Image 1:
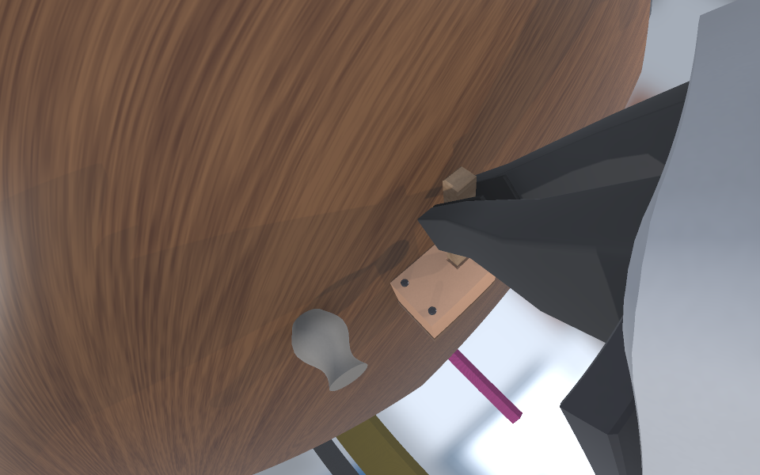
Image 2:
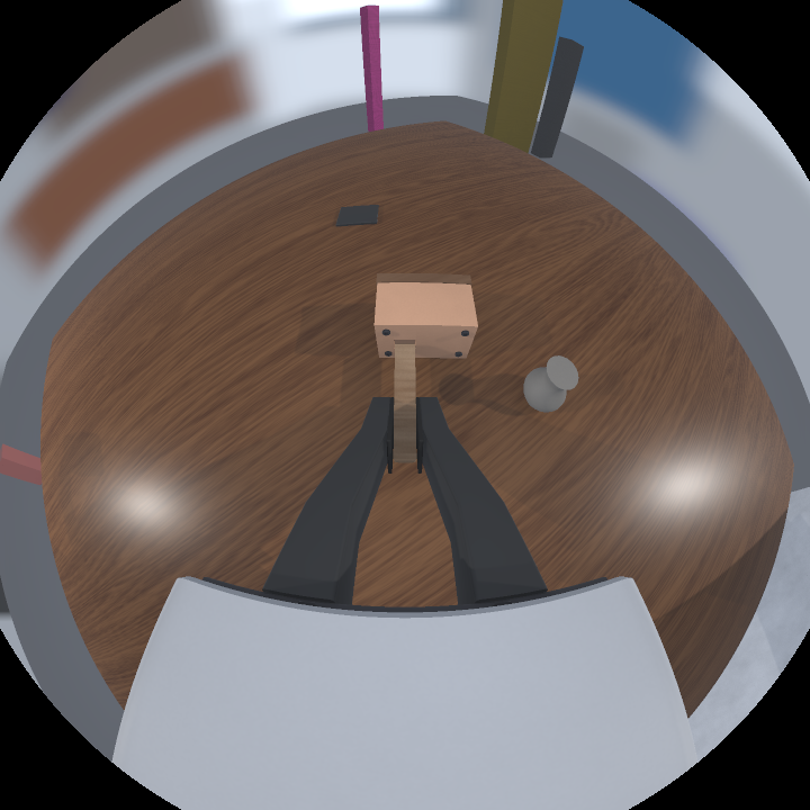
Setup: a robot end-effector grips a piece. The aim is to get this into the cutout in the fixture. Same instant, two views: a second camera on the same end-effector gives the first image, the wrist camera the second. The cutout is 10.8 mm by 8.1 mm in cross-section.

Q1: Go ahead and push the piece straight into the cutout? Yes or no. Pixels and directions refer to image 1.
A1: Yes. It's lined up and straight, so push it straight in.
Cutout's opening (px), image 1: (458, 257)
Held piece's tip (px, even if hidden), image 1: (458, 255)
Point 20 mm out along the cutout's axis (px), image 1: (459, 237)
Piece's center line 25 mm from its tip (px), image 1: (459, 229)
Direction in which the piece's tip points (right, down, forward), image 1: [0.20, 0.53, 0.83]
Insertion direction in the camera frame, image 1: [0.20, 0.53, 0.83]
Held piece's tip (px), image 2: (405, 346)
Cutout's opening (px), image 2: (405, 344)
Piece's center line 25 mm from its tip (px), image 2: (405, 390)
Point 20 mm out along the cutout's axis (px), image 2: (405, 378)
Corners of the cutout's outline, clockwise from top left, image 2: (394, 339), (415, 339), (415, 348), (394, 348)
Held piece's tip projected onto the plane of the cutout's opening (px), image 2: (405, 344)
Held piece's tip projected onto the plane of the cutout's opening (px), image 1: (458, 257)
